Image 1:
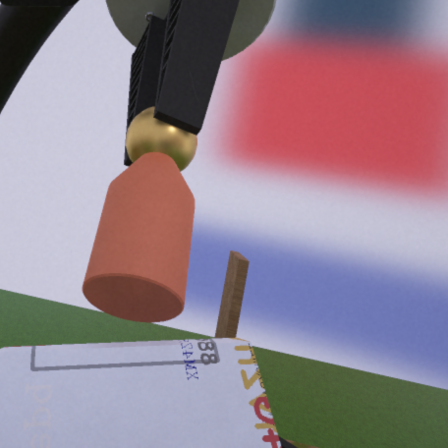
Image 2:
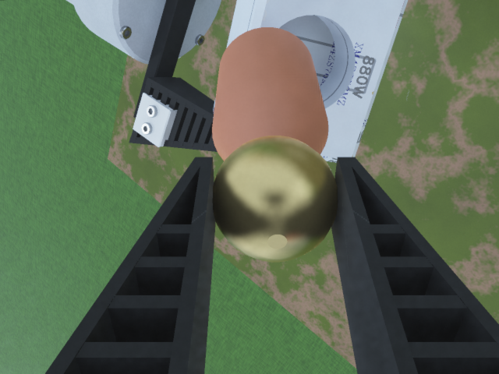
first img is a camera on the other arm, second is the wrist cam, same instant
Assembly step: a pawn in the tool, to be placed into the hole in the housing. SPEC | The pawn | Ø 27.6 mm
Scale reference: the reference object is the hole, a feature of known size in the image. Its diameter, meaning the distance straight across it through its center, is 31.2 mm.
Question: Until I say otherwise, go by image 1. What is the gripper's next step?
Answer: Tilt the pawn's rear end 16 deg left and 5 deg to the far side, pivoting on its leading end. Move the pawn 6 mm left and 16 mm to the far side. Then slide it straight in.
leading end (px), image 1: (132, 300)
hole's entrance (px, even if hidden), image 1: (117, 373)
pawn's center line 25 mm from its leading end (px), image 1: (146, 222)
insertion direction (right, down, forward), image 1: [0.09, 0.68, -0.73]
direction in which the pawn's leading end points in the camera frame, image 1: [-0.18, 0.74, -0.65]
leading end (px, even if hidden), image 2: (266, 73)
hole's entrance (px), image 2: (308, 66)
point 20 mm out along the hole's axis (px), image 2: (329, 79)
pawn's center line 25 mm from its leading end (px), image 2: (269, 115)
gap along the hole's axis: 12 mm
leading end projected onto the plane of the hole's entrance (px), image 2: (258, 65)
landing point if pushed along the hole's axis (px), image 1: (136, 345)
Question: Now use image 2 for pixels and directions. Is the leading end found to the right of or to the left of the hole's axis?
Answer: left
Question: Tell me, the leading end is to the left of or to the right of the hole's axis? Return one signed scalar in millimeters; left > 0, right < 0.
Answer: 16
